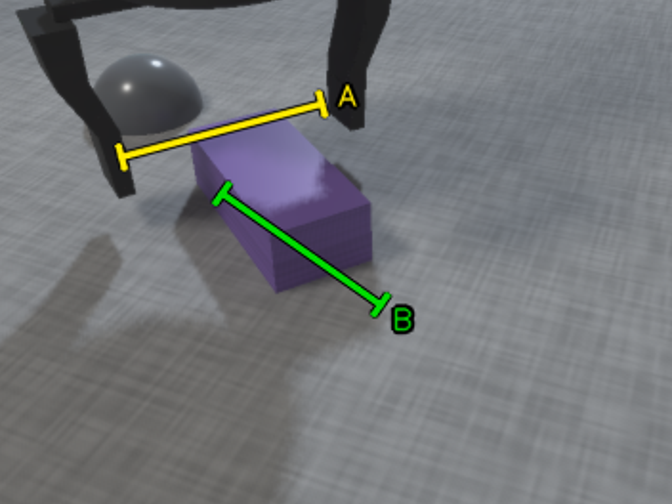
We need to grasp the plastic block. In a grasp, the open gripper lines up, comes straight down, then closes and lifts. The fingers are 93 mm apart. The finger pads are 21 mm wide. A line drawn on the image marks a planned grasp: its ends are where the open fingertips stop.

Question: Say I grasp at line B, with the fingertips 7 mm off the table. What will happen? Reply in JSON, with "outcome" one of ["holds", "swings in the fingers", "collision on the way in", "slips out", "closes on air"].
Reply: {"outcome": "collision on the way in"}
